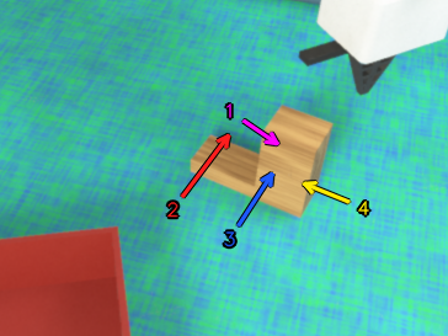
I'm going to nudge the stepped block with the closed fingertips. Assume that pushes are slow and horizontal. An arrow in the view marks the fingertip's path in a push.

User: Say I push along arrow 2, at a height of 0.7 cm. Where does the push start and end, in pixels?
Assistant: From (183, 195) to (228, 136)

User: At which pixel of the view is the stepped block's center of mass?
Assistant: (278, 163)

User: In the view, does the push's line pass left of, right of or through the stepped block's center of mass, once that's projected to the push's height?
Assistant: Left of it

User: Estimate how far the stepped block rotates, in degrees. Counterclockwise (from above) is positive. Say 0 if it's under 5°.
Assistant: -40
